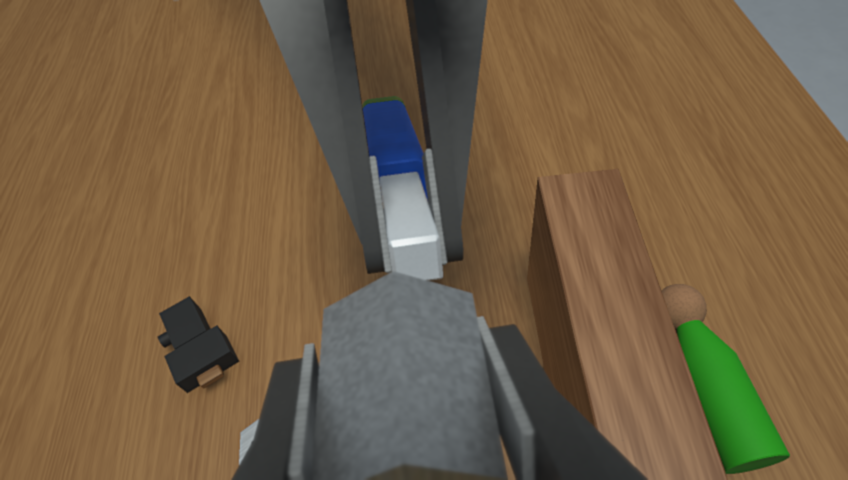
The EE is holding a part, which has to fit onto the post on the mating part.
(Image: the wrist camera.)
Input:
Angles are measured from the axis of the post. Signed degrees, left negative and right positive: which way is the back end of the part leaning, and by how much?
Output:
-4°
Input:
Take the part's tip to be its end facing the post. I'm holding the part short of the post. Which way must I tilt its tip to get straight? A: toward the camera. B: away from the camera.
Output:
B
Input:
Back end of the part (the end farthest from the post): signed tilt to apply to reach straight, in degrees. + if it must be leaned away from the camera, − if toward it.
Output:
-16°
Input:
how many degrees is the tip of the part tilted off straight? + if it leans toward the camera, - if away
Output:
+16°
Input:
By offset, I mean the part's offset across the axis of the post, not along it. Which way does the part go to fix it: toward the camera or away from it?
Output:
Away from the camera, 4.5 mm.
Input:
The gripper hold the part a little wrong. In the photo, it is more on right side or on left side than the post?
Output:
Left side
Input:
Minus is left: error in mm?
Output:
-5.6 mm
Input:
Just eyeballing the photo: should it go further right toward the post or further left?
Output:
It should go further right.
